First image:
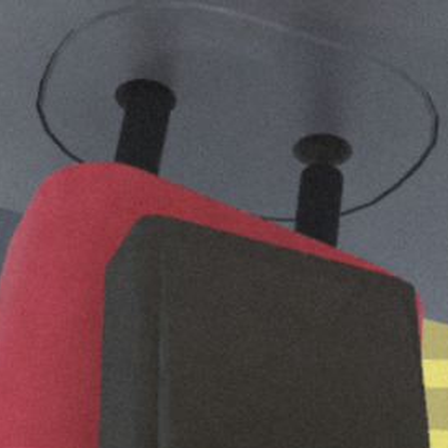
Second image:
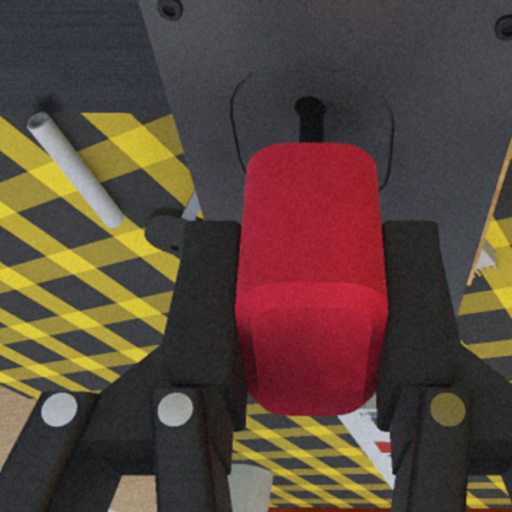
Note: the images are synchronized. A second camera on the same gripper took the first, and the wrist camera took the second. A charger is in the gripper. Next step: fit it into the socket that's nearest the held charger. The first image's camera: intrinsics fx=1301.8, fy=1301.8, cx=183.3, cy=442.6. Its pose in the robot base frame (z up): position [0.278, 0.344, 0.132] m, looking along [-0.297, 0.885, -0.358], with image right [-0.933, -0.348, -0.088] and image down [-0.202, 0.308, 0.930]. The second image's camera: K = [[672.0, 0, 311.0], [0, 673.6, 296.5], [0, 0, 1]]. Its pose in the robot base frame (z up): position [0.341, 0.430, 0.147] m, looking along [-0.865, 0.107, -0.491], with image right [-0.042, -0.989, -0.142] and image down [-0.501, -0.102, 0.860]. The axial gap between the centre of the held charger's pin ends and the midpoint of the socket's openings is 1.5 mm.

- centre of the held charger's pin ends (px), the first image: (237, 139)
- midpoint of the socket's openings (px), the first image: (236, 125)
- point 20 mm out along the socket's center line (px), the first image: (220, 305)
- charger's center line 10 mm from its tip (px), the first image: (225, 215)
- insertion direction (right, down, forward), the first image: [0.09, -0.93, 0.36]
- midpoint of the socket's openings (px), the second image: (312, 144)
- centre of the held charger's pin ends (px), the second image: (311, 151)
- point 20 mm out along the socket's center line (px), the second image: (297, 227)
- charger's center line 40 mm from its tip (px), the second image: (311, 321)
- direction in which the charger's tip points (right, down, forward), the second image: [0.00, -0.81, 0.59]
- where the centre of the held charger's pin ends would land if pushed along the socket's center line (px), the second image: (312, 145)
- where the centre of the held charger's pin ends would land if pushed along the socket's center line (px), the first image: (238, 126)

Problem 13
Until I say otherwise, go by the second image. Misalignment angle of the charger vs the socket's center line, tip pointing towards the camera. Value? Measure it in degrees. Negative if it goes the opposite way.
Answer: -8

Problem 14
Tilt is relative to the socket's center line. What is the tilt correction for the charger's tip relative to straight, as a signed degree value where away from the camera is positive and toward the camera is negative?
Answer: -8°

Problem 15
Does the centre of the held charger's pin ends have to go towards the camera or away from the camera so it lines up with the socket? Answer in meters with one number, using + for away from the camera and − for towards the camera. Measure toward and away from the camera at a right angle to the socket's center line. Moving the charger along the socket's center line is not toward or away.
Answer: 0.000

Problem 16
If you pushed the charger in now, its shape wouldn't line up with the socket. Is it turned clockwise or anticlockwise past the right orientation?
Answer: It's turned clockwise past it.

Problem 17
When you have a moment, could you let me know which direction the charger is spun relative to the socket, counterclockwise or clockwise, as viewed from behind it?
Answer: Clockwise

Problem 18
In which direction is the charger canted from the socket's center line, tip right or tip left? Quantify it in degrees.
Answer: left, 7°

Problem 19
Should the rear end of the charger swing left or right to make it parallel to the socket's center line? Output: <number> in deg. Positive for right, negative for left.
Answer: -7

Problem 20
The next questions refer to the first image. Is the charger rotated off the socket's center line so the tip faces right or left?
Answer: right

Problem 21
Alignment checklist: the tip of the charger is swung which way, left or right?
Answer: right

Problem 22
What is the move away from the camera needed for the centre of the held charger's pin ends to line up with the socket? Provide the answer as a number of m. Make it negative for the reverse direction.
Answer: 0.000
